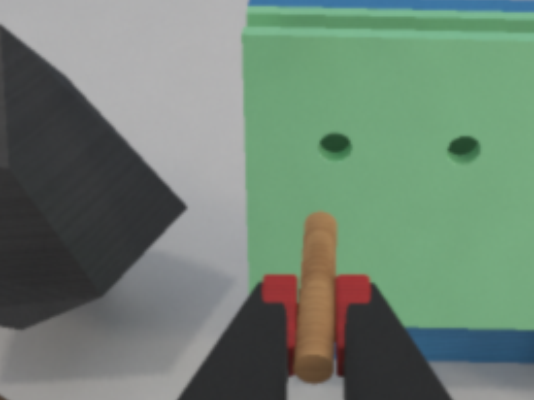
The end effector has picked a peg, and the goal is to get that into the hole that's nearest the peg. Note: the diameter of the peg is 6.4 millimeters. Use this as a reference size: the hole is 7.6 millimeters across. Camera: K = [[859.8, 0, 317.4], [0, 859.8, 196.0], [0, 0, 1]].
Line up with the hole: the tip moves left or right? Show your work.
Tip at (320, 225), hole at (335, 148)
Gap along the axis ≈ 34.0 mm
Pushed straight in, it lands at (321, 140)
Its miss has a component of 13.7 px left
Scale that way ≈ 4.37 px/mm
Offset = 13.7 / 4.37 = 3.1 mm
Answer: right

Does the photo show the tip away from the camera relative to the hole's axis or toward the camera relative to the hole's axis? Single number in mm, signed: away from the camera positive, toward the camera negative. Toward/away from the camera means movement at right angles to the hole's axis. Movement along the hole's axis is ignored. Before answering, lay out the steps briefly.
Tip at (320, 225), hole at (335, 148)
Gap along the axis ≈ 34.0 mm
Pushed straight in, it lands at (321, 140)
Its miss has a component of 7.3 px toward the camera
Scale that way ≈ 3.82 px/mm
Offset = 7.3 / 3.82 = 1.9 mm
Answer: -1.9

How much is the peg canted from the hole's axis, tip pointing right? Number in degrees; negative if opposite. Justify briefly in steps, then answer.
Tip at (320, 225)
30 mm back along its center line: (315, 327)
If it were straight, that would be at (319, 327)
The difference has a component of 4.0 px left
At about 6.04 px/mm, that's 4.0 / 6.04 = 0.7 mm
Its rear end leans asin(0.7 / 30) = 1° that way, so its tip points right
Answer: +1
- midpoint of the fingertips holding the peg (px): (316, 289)
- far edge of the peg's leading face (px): (320, 238)
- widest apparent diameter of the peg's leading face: 33 px
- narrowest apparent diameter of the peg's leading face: 27 px
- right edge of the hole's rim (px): (351, 147)
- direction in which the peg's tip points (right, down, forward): [0.03, -0.54, 0.84]
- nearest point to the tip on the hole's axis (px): (336, 233)
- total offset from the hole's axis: 3.7 mm
